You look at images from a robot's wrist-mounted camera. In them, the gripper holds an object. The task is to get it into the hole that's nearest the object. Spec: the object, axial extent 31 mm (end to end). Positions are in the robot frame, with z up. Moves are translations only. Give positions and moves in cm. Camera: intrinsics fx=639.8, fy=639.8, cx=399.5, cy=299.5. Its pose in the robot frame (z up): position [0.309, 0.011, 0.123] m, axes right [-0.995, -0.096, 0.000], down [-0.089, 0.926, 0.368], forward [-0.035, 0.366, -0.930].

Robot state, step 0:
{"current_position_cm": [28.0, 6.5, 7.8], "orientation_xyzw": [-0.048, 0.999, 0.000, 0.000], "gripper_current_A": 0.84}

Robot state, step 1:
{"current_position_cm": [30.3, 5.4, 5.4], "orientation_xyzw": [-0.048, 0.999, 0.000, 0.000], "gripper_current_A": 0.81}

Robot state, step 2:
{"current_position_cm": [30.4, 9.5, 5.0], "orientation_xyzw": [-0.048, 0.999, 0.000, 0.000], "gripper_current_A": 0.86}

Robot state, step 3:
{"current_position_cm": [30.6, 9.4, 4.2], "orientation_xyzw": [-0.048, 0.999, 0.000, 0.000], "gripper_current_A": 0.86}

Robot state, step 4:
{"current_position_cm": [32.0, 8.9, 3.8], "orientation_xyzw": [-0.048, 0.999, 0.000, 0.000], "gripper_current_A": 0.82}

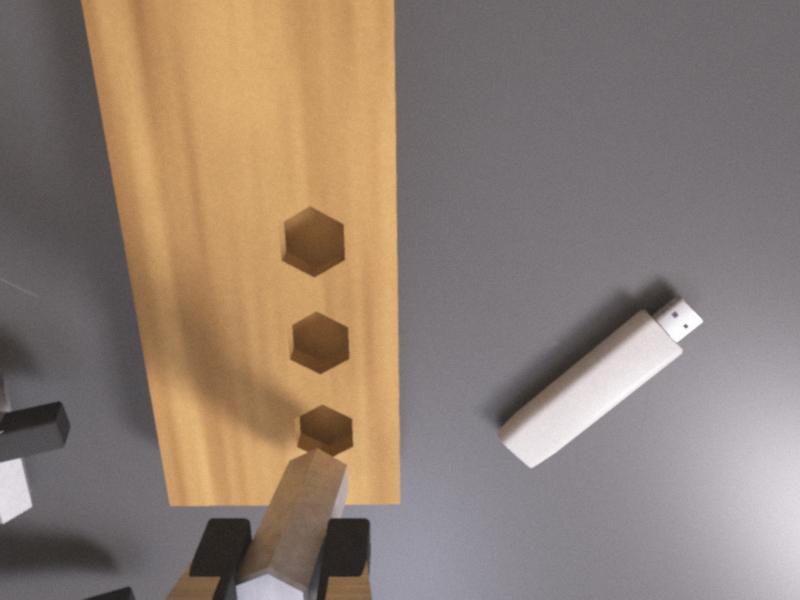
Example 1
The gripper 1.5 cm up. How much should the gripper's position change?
[0.0, 0.0, 1.5]

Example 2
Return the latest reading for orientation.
[-0.048, 0.999, 0.000, 0.000]
